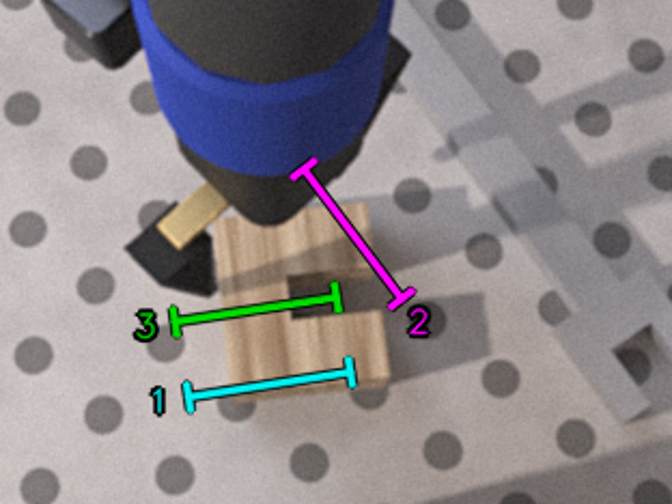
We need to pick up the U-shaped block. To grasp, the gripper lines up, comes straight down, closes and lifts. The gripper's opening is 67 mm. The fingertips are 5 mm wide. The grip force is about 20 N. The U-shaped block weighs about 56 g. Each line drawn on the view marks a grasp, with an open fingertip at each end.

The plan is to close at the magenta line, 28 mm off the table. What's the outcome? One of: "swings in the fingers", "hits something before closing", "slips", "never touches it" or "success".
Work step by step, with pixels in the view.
Open fingertips: (303, 169) and (401, 298)
Way in: clear.
Between the pads: nothing. They close 5 mm short of it.
Answer: never touches it
